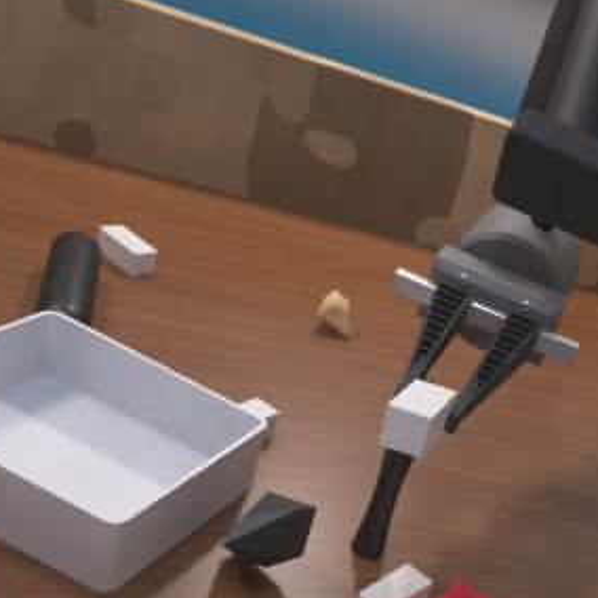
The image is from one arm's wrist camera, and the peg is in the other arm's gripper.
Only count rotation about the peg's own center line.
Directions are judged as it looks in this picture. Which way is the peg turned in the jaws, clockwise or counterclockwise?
Counterclockwise
